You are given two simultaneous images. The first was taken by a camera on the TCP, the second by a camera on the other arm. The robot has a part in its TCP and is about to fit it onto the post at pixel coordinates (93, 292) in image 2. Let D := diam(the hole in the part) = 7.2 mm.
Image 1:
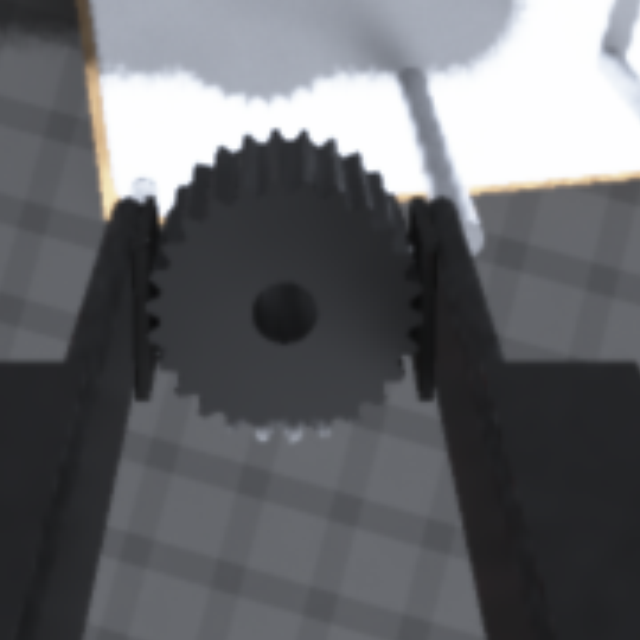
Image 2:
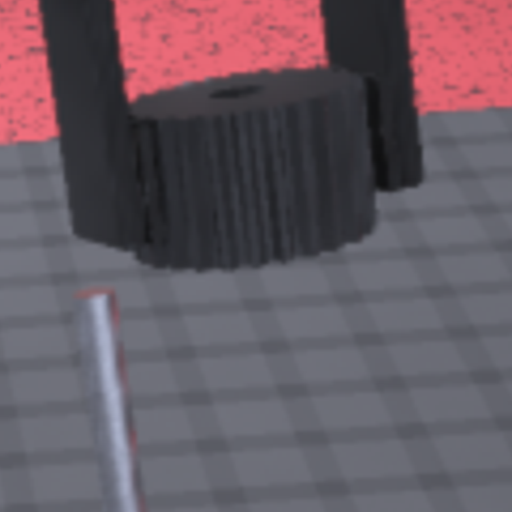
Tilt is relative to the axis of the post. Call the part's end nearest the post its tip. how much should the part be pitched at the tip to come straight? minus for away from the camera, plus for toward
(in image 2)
+1.5°
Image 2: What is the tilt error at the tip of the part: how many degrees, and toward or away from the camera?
1.5° away from the camera
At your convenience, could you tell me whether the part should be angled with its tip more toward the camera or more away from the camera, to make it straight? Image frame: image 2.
Toward
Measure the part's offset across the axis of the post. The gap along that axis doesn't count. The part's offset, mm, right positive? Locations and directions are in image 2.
20.6 mm
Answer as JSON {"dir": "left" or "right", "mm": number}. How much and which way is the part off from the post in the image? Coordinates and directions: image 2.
{"dir": "right", "mm": 20.6}
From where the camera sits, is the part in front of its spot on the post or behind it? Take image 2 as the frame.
behind
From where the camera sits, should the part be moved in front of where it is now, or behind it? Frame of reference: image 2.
in front
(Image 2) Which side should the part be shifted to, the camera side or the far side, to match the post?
The camera side, 8.1 mm.
